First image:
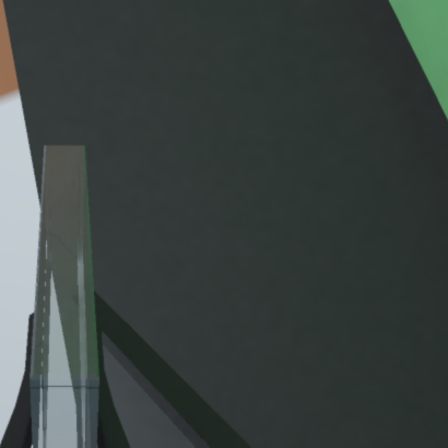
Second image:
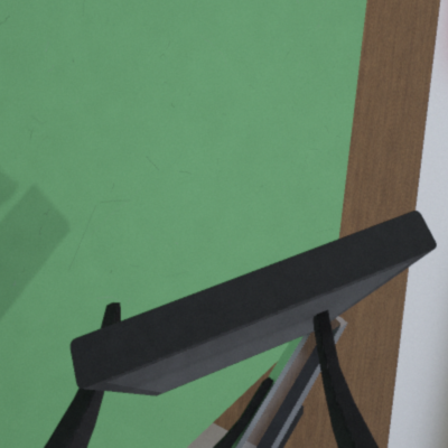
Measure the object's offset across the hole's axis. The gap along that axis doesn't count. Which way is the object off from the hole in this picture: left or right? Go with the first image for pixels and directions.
right

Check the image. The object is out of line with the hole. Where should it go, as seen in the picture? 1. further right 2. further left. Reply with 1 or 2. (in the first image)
2

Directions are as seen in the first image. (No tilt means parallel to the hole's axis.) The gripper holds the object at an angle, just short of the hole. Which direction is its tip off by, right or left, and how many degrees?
Left, 2 degrees

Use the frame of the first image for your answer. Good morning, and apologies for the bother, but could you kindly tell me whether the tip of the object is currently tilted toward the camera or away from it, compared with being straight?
Away
